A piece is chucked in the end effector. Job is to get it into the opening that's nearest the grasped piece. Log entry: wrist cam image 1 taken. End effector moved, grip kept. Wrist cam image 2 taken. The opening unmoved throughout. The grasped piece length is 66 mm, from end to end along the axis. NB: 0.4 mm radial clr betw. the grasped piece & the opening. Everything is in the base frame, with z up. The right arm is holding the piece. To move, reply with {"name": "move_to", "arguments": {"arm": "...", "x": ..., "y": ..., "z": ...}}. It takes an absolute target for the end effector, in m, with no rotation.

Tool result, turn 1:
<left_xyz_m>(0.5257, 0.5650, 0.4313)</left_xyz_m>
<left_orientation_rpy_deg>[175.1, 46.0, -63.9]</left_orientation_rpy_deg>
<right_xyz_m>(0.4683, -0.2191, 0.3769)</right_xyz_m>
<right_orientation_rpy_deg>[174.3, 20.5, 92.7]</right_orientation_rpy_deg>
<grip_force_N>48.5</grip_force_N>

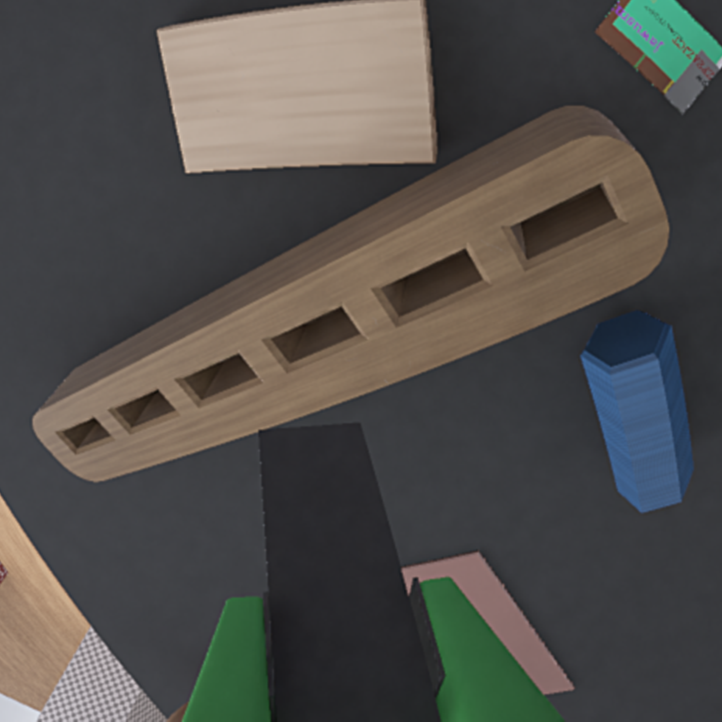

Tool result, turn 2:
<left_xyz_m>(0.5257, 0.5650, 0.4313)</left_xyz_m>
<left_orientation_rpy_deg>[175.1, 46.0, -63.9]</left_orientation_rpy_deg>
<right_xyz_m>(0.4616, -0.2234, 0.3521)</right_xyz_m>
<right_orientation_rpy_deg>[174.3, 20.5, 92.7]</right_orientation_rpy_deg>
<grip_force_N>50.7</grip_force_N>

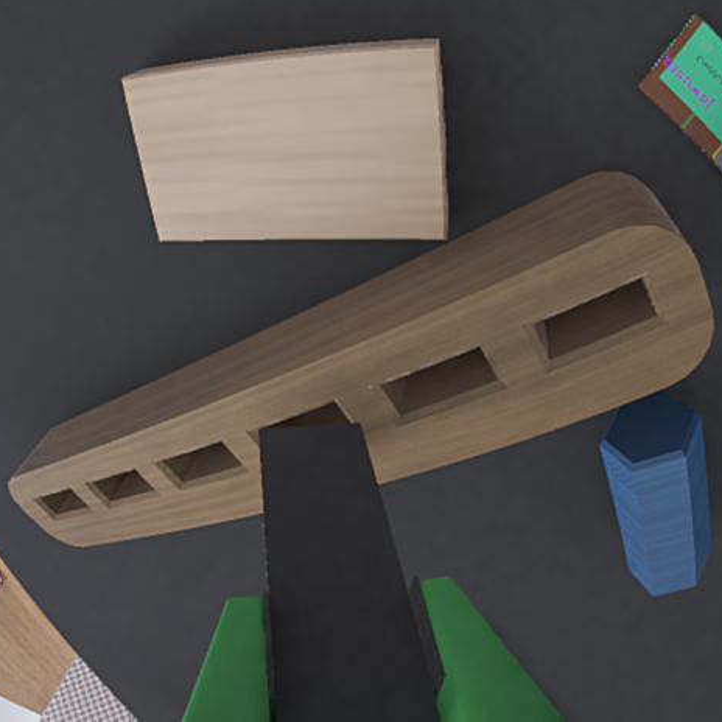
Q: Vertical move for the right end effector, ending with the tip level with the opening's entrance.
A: {"name": "move_to", "arguments": {"arm": "right", "x": 0.4616, "y": -0.2234, "z": 0.3480}}

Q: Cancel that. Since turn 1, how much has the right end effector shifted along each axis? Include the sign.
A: (-0.0067, -0.0043, -0.0248)
